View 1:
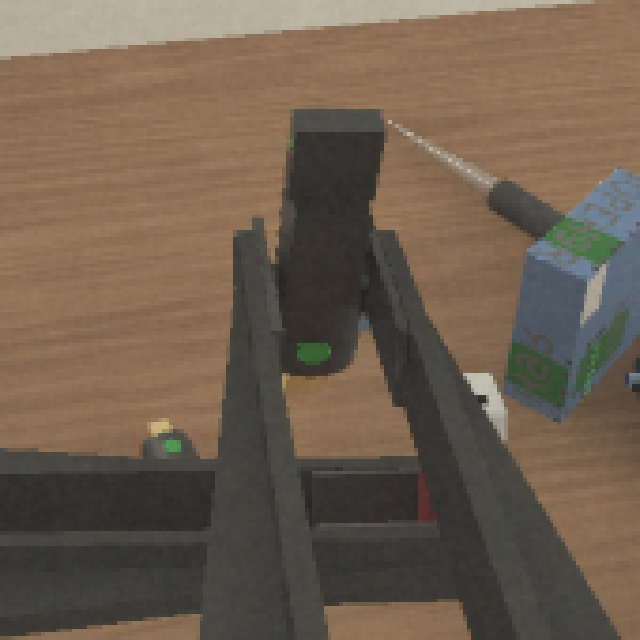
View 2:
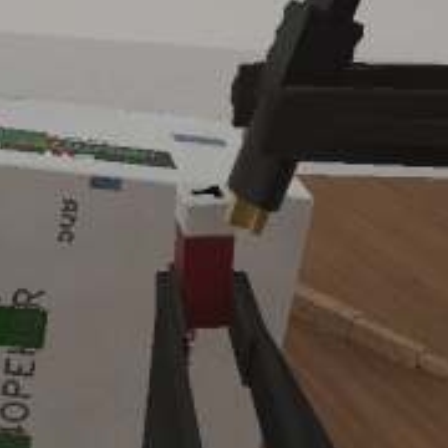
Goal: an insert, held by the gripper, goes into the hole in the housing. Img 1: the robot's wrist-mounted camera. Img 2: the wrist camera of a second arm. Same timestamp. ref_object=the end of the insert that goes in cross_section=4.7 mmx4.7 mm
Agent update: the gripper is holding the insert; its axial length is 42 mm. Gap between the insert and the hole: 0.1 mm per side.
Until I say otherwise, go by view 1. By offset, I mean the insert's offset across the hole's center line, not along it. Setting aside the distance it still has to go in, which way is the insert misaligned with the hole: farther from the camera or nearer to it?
Nearer
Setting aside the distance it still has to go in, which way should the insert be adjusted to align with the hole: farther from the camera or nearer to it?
Farther
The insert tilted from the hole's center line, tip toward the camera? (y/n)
No
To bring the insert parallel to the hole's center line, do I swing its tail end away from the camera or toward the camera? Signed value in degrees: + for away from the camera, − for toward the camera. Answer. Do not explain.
+18
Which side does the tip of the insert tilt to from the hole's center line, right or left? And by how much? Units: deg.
6° left
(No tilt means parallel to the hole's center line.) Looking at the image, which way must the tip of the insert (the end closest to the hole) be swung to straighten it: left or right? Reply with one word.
right
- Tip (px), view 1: (302, 377)
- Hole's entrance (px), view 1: (464, 391)
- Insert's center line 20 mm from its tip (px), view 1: (318, 266)
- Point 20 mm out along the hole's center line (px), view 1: (472, 247)
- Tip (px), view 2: (240, 225)
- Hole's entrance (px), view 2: (206, 192)
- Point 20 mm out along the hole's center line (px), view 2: (212, 75)
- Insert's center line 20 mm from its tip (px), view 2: (292, 97)
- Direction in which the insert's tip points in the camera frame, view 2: [-0.31, 0.91, 0.26]
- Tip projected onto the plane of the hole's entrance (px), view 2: (239, 244)
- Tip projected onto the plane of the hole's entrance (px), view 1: (302, 397)
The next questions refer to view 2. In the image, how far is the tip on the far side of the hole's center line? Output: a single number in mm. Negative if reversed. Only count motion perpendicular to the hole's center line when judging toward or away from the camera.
-19.0
